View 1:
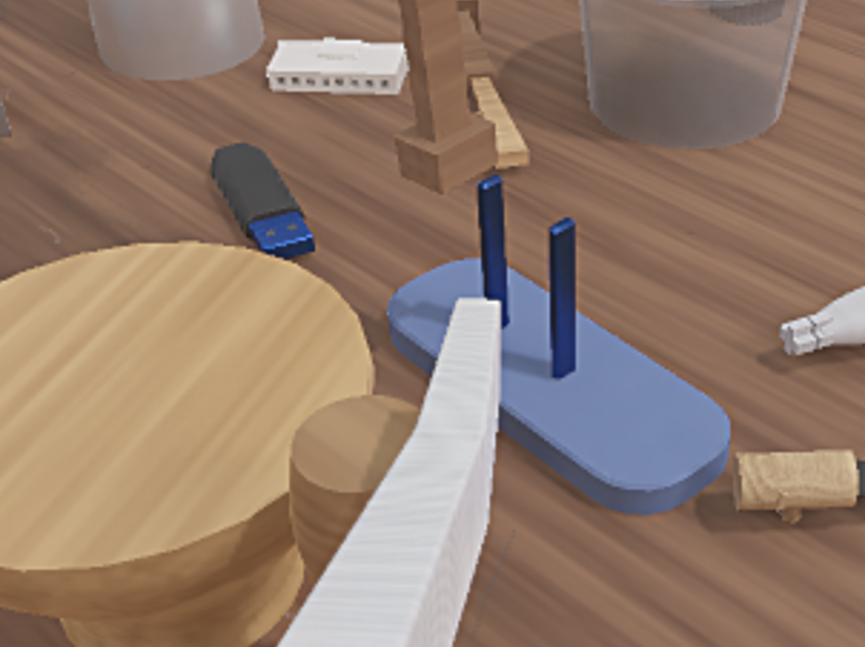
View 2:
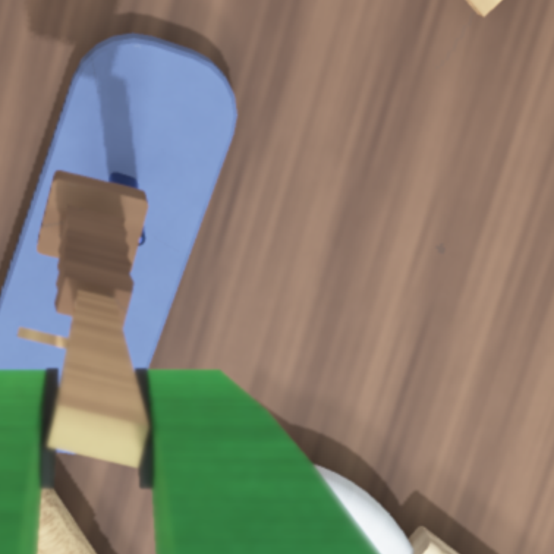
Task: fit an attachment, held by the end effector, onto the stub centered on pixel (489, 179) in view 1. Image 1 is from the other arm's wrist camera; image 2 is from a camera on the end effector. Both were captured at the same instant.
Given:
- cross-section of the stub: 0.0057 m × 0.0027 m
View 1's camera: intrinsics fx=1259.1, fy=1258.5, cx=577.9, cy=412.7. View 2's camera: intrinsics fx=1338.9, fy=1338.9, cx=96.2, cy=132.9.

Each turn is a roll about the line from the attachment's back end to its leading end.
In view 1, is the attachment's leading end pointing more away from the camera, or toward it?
away
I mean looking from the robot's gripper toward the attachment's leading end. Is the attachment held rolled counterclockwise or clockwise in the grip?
clockwise
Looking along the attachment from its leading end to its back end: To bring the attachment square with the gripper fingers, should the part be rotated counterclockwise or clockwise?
clockwise
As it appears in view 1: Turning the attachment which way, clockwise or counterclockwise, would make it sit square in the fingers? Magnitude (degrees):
counterclockwise, 14°
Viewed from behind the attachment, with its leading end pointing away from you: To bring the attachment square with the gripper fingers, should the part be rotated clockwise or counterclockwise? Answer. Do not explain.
counterclockwise
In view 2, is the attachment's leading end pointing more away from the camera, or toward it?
away
